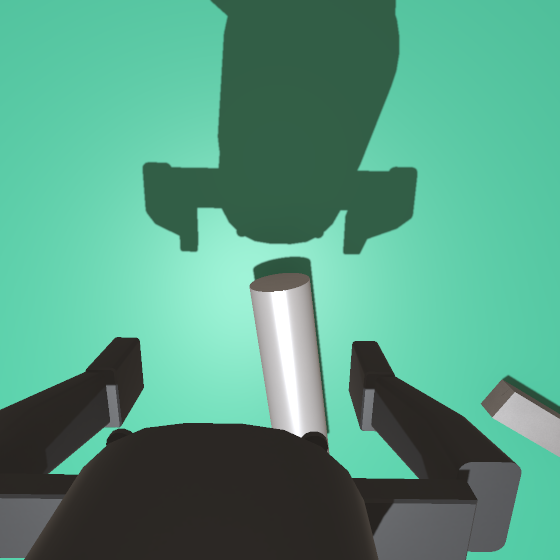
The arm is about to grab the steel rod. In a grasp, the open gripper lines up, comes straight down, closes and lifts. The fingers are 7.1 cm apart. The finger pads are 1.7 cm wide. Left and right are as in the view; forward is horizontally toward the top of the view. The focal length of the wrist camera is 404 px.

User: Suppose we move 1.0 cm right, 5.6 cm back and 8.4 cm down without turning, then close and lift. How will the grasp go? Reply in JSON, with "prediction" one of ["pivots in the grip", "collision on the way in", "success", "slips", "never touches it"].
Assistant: {"prediction": "success"}
